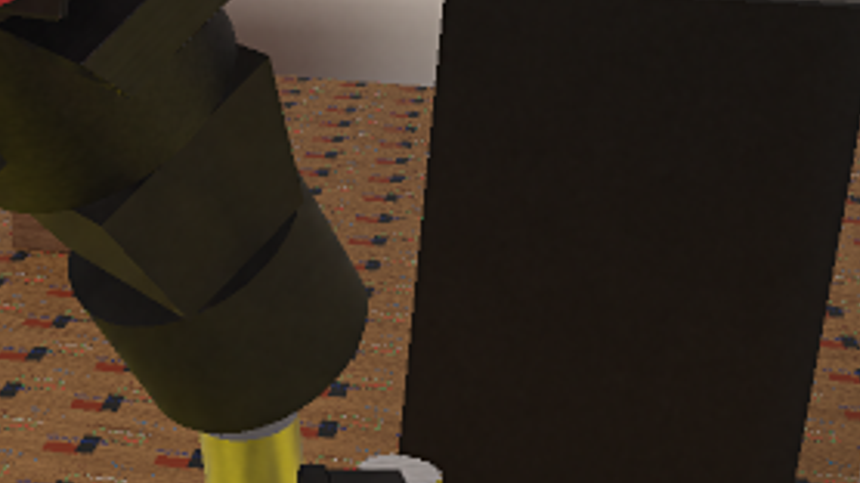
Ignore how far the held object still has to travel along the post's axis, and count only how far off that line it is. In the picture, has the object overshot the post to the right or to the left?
It has overshot to the right.
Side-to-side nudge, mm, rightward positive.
-1.5 mm
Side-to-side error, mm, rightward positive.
1.5 mm
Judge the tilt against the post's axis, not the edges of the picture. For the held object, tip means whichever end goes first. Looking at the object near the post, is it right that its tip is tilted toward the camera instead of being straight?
No
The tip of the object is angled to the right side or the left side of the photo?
It is angled to the right side.
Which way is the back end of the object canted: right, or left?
It's canted left.
